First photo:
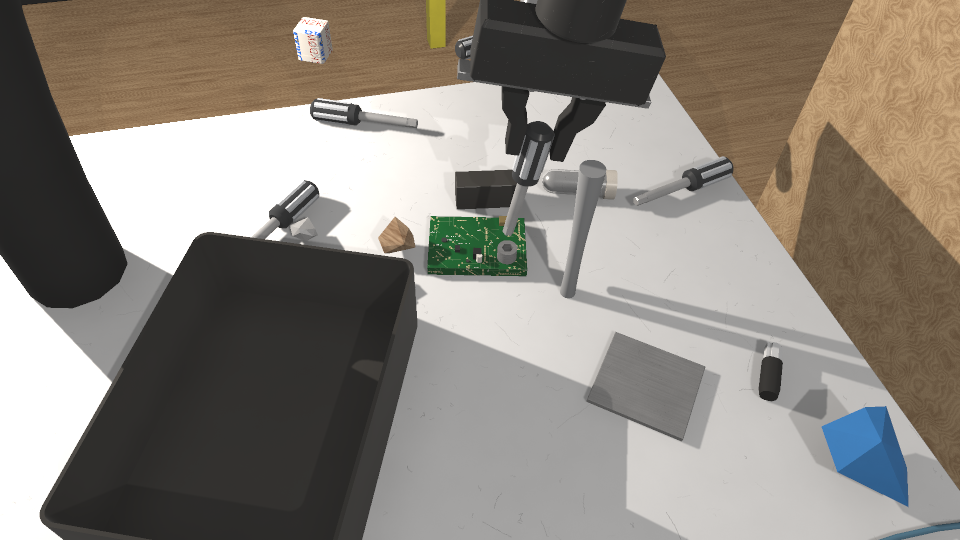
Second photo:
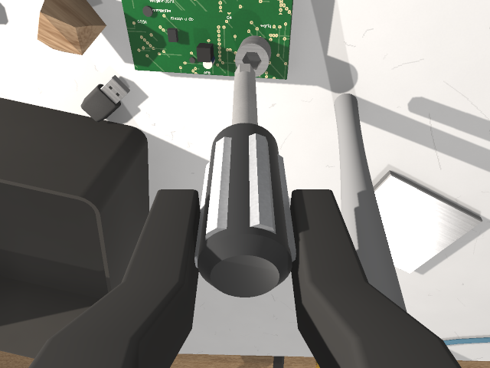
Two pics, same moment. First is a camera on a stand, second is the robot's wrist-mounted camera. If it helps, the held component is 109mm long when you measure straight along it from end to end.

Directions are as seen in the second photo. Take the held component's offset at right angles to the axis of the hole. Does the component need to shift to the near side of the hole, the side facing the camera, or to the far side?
far
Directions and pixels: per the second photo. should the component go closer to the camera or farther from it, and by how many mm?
farther from the camera, 1.0 mm
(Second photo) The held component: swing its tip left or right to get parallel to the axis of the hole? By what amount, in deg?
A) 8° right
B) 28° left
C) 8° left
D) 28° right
A
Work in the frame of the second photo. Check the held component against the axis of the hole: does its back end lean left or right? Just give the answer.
right
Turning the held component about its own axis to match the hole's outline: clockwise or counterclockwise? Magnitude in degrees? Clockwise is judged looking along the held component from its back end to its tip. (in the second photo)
0°
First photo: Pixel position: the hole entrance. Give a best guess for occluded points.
[507, 247]
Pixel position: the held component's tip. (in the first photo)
[507, 232]
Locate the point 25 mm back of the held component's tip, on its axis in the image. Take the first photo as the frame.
[514, 211]
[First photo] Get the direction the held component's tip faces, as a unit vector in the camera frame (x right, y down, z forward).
[-0.18, 0.63, 0.76]
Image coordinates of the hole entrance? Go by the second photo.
[251, 60]
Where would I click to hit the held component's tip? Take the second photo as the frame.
[244, 71]
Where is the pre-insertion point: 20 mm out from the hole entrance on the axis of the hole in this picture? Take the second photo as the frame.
[245, 77]
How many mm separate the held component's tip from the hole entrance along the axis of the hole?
17.1 mm
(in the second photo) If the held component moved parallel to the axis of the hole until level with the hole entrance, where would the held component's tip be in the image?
[250, 58]
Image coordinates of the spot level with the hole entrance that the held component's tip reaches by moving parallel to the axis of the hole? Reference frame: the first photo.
[506, 246]
